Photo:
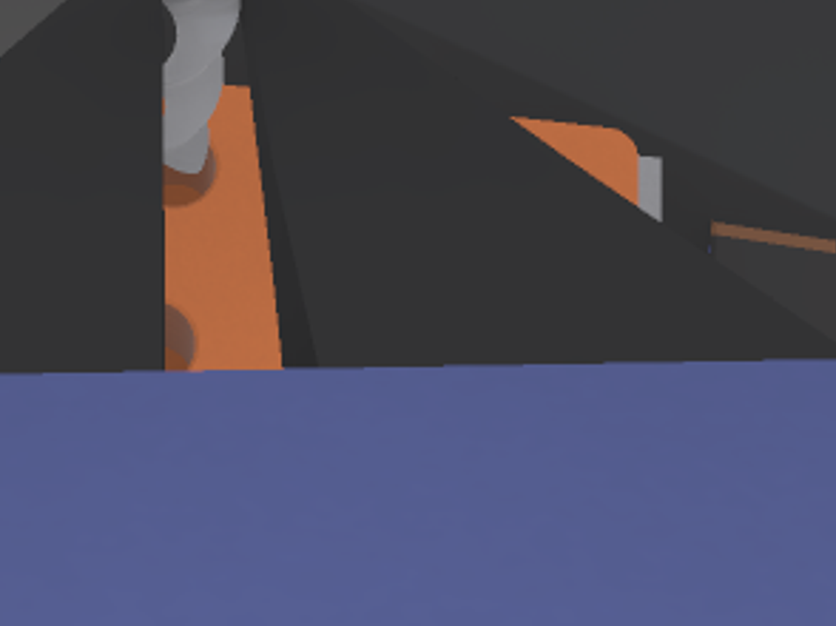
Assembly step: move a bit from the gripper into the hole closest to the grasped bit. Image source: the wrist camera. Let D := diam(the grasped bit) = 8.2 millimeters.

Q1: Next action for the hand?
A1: Swing the bit's top 4 deg to the left, pivoting on its lower end. Shift the bit 1.3 mm away from the viewer. Then slide it straight in.

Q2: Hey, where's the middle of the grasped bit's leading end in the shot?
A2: [173, 152]

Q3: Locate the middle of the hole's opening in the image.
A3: [174, 164]

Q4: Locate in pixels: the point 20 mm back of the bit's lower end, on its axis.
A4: [184, 90]

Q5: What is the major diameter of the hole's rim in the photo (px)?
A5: 83

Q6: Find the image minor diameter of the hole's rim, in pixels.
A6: 79

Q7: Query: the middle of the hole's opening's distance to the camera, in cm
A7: 22.7 cm

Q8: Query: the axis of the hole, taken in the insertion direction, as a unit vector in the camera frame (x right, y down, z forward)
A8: [0.01, 0.44, 0.90]

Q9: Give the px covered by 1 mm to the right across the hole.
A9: 7.8

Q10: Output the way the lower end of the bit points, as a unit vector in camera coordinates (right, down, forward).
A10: [-0.06, 0.45, 0.89]

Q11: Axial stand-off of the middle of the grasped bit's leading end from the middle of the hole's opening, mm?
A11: 8.4 mm

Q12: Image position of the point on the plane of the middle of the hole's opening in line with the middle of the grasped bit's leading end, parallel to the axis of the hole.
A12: [173, 174]
